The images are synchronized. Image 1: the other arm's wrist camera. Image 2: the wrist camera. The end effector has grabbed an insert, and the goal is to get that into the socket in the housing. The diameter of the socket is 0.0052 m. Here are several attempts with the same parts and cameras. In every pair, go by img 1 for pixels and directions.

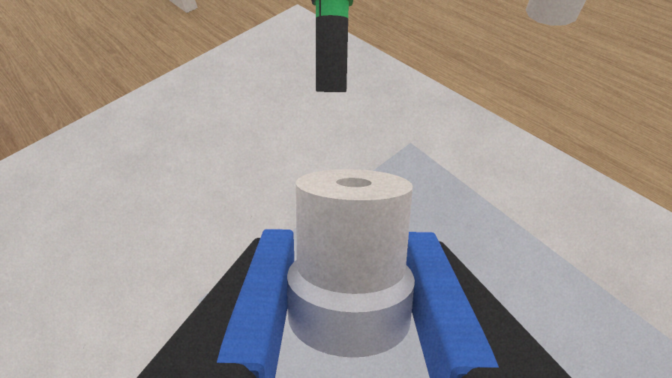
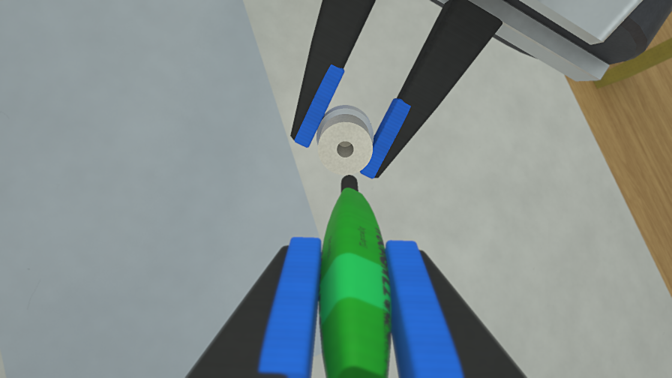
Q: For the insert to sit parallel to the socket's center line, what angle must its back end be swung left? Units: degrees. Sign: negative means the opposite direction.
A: 0
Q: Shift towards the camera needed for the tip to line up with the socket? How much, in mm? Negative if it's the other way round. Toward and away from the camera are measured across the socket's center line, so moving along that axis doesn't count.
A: 5
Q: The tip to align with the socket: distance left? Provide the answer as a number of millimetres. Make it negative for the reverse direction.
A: -4
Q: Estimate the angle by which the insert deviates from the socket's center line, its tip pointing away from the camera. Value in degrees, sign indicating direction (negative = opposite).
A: -1
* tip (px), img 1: (331, 92)
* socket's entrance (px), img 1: (353, 182)

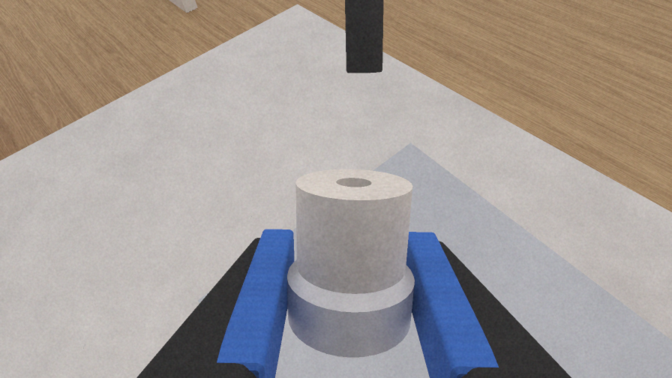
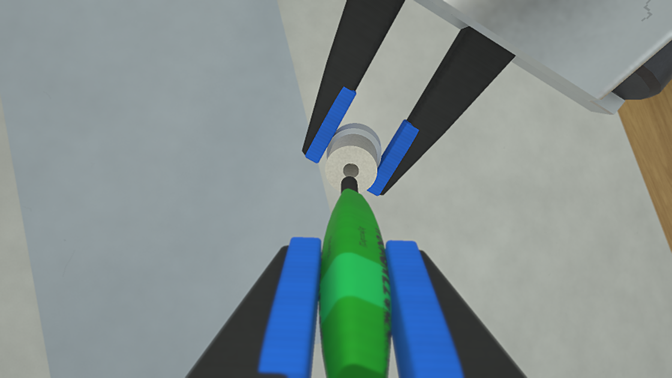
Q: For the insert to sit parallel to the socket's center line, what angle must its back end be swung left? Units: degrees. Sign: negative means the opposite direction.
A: -3
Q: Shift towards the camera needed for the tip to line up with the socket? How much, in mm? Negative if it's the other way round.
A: -2
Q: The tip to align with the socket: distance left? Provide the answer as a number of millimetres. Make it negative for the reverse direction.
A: 1
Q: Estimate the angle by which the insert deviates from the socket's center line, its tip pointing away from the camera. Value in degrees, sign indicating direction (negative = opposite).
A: 5
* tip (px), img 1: (364, 72)
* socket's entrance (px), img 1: (353, 182)

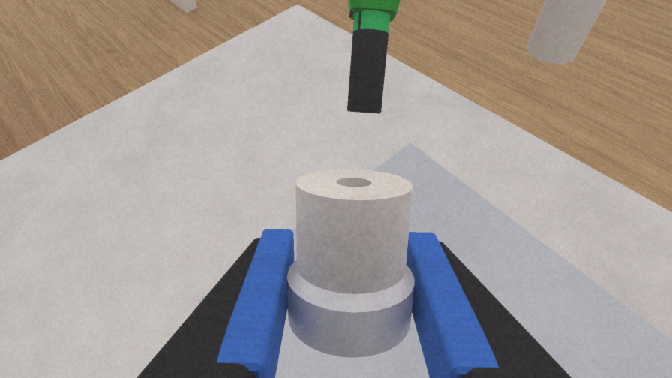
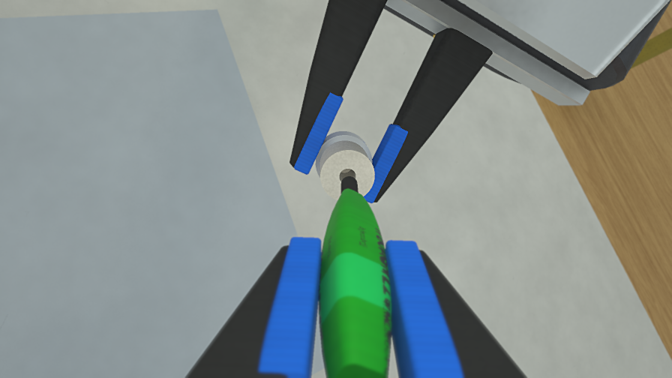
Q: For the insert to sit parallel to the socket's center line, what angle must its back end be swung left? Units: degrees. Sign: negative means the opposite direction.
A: 2
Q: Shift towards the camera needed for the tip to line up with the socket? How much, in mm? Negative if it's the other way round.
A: -1
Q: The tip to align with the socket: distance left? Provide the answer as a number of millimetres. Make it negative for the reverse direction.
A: 1
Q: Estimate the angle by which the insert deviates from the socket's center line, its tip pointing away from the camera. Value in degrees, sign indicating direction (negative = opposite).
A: -4
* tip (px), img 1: (363, 112)
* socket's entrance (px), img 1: (353, 182)
